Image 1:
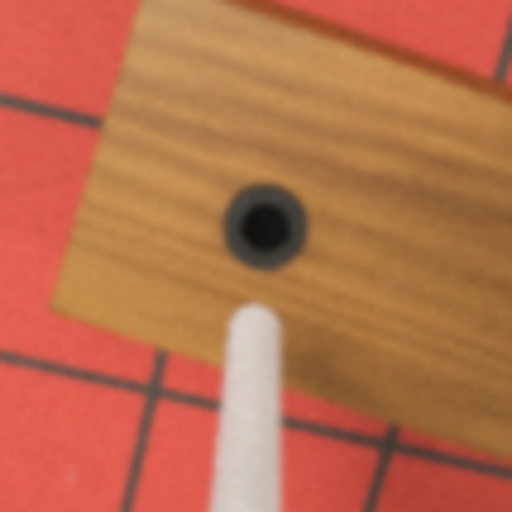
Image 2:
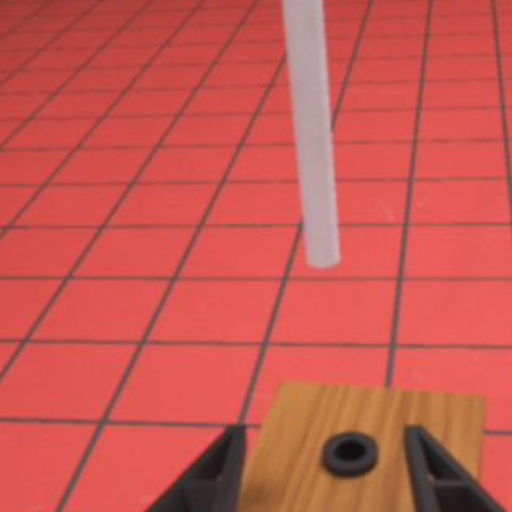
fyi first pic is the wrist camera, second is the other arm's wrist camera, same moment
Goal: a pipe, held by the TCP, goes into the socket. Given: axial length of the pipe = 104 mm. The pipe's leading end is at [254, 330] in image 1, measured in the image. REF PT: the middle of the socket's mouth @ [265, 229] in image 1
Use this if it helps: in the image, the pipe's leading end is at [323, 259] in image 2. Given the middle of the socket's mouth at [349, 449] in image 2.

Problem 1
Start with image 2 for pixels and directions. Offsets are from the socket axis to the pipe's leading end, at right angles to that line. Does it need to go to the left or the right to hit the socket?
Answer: right
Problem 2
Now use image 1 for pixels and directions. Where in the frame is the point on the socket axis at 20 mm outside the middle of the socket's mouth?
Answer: [266, 253]
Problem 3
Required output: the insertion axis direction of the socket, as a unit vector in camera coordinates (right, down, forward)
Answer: [0.01, -0.42, 0.91]
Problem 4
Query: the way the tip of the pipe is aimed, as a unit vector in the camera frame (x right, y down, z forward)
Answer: [0.02, -0.42, 0.91]
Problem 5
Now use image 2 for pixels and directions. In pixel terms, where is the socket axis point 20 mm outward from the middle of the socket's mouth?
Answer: [346, 393]
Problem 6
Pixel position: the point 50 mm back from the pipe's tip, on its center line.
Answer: [304, 32]
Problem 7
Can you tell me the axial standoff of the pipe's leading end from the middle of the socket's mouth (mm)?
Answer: 59 mm
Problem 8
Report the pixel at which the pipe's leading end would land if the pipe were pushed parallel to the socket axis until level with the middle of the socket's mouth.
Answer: [337, 446]
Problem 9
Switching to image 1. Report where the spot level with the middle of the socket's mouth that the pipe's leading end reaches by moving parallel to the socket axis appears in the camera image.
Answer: [254, 245]
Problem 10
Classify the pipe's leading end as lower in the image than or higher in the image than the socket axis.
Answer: Lower
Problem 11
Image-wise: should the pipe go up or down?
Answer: Up
